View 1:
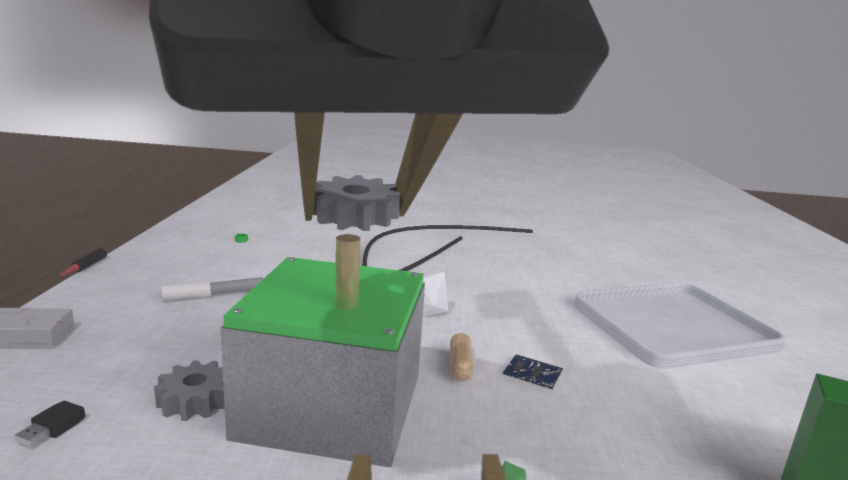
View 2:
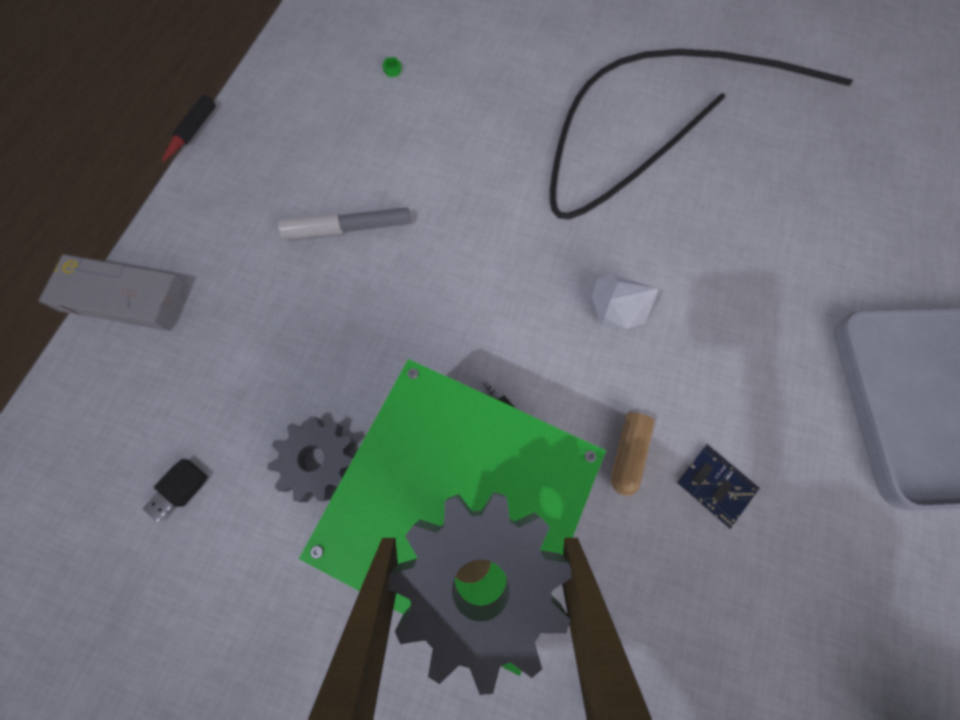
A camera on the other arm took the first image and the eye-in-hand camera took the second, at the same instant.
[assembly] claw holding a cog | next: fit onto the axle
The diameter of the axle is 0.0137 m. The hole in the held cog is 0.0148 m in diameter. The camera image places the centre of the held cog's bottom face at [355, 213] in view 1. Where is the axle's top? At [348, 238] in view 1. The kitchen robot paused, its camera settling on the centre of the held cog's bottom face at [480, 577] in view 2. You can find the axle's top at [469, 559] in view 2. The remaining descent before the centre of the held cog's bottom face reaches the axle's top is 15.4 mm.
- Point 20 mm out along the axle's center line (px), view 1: [349, 203]
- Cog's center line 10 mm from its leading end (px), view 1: [356, 196]
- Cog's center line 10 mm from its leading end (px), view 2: [480, 586]
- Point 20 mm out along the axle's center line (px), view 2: [470, 566]
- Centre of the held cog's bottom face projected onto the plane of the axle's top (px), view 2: [479, 570]
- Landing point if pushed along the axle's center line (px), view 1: [354, 239]
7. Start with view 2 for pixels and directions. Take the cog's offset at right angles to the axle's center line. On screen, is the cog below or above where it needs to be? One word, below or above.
below
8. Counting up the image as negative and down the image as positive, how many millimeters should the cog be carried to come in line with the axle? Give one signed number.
-3 mm
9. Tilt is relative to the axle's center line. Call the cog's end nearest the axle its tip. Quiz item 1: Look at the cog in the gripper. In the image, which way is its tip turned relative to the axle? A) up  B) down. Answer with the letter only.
A
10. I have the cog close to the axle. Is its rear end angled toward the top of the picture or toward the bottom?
Bottom
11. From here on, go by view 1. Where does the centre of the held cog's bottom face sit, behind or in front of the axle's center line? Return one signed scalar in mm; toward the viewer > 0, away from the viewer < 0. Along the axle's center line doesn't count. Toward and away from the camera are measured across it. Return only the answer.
3
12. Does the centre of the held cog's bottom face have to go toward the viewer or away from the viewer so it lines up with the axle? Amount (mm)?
Away, 3 mm
